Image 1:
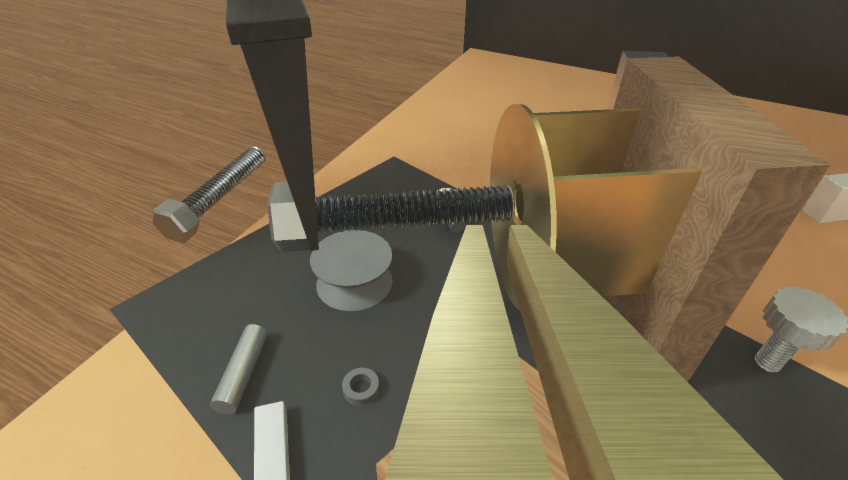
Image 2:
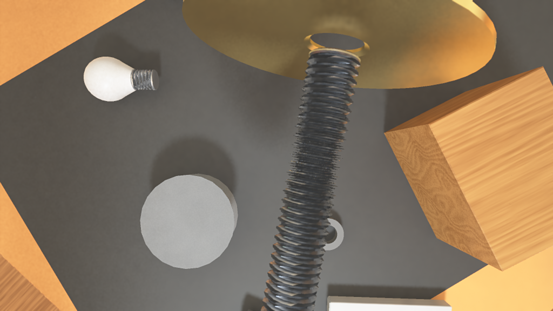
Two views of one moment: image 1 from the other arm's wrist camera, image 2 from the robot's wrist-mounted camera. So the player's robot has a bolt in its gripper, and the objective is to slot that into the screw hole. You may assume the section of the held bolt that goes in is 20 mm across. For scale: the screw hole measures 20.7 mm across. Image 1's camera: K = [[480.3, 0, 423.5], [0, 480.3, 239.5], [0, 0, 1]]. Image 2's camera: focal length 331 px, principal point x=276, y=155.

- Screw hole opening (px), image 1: x=516, y=202
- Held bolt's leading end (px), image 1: x=510, y=203
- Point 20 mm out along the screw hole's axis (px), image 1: x=480, y=204
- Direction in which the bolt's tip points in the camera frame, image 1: [0.99, -0.07, 0.09]
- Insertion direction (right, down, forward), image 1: [0.99, -0.07, 0.09]
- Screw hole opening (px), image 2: x=336, y=46
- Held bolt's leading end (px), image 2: x=334, y=56
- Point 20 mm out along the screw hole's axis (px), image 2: x=326, y=99
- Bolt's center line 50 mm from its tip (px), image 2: x=310, y=187
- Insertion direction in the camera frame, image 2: [0.18, -0.98, 0.00]
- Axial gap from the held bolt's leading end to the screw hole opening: 4 mm
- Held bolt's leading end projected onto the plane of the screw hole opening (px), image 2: x=336, y=46
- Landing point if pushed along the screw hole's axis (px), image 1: x=516, y=202
